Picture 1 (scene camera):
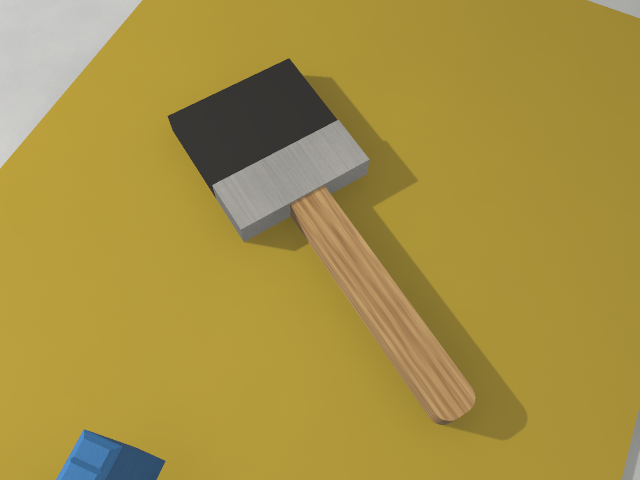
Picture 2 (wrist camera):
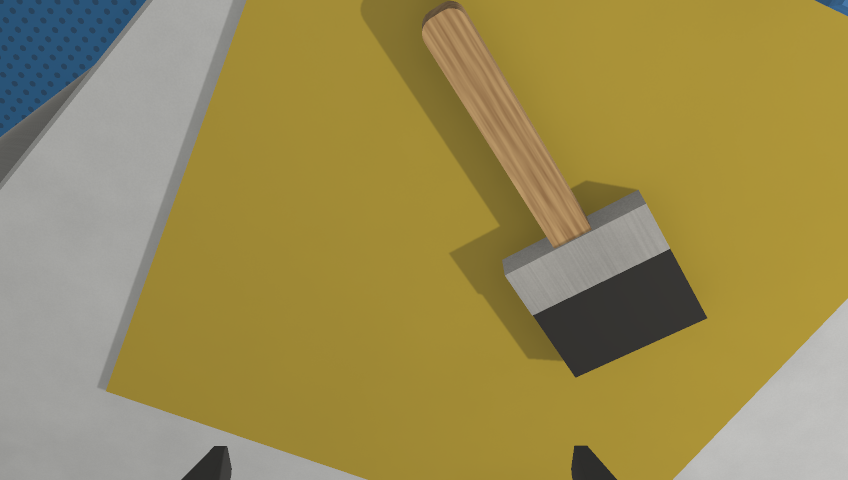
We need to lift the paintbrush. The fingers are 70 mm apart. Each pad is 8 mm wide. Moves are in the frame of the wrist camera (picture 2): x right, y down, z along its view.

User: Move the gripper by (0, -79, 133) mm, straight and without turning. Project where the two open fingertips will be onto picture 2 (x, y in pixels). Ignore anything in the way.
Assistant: (322, 152) and (502, 151)

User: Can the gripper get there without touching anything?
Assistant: Yes

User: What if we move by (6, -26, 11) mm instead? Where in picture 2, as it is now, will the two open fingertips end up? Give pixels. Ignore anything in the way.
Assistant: (269, 323) and (590, 322)

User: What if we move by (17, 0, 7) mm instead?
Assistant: (319, 448) and (647, 447)

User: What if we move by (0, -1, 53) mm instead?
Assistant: (280, 396) and (533, 396)
